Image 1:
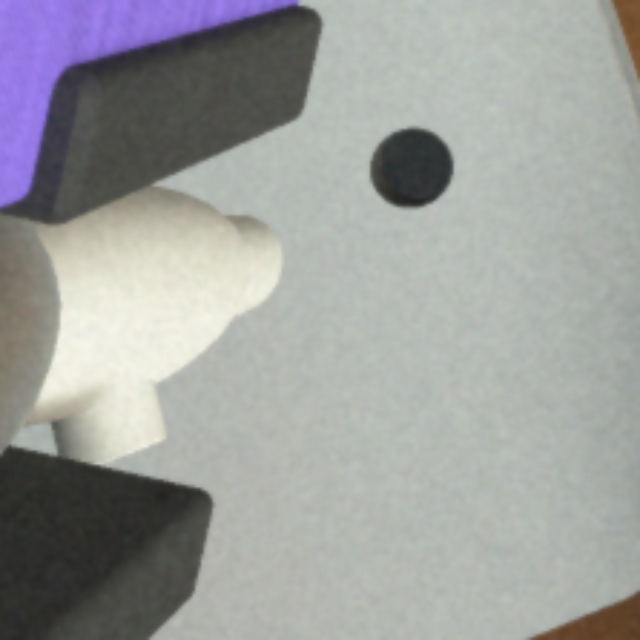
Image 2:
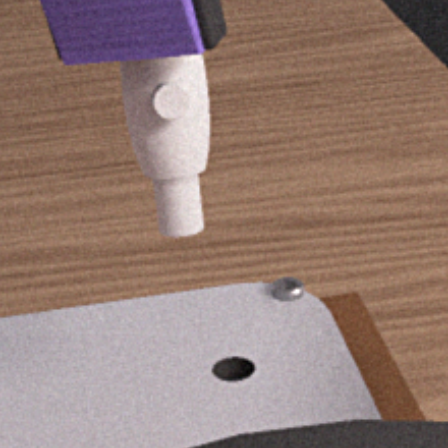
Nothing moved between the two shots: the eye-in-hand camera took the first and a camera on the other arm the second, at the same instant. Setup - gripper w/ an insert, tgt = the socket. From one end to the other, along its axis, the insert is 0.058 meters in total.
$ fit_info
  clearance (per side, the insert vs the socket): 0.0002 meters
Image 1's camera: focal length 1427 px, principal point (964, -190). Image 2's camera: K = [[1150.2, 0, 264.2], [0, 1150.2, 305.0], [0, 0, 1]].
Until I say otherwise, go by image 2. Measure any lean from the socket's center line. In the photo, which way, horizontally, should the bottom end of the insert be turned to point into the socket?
Left
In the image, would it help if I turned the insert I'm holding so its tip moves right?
No
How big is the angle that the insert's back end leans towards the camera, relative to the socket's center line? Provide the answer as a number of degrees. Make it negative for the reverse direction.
-12
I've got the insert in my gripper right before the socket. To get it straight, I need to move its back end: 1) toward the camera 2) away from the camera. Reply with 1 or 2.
1
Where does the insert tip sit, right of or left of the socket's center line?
Left
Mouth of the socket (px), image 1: (411, 168)
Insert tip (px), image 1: (234, 264)
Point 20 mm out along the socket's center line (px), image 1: (348, 229)
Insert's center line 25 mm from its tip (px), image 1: (27, 307)
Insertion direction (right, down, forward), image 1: [-0.16, 0.03, 0.99]
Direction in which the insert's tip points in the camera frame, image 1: [-0.08, 0.22, 0.97]
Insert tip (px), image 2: (181, 230)
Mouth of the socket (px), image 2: (233, 369)
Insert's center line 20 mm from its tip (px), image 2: (165, 92)
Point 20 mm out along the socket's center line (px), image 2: (225, 257)
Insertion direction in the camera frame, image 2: [0.05, 0.85, 0.53]
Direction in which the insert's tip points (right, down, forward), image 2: [0.09, 0.93, 0.35]
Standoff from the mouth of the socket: 24.8 mm
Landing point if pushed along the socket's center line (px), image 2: (194, 370)
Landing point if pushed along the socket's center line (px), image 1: (337, 181)
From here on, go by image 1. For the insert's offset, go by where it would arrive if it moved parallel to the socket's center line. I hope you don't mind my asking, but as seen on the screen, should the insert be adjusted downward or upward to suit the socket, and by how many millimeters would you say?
Upward, 0.9 mm
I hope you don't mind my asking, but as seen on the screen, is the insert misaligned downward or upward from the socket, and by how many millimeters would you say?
Downward, 0.9 mm
